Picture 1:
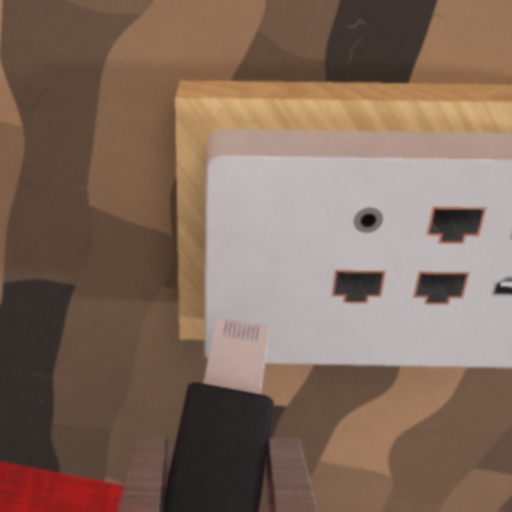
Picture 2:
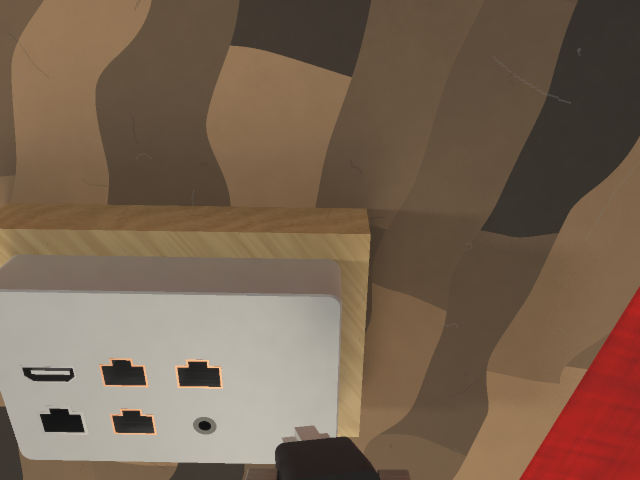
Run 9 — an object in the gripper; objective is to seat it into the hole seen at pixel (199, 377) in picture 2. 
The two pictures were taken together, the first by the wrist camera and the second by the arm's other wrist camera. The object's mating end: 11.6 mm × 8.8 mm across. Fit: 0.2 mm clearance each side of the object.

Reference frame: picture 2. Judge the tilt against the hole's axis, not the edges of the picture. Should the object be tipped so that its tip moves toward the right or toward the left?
Its tip should move toward the right.
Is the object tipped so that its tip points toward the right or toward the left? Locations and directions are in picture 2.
Its tip points toward the left.
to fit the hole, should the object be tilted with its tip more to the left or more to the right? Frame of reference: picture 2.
right
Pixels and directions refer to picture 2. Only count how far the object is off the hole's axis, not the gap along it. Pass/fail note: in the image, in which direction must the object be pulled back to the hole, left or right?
Left
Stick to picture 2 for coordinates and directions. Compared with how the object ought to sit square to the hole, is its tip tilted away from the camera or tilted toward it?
Away from the camera
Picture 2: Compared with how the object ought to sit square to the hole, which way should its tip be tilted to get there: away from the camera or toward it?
Toward it
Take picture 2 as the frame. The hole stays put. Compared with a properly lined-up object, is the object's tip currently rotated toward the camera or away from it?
The tip is rotated 33.4° away from the camera.
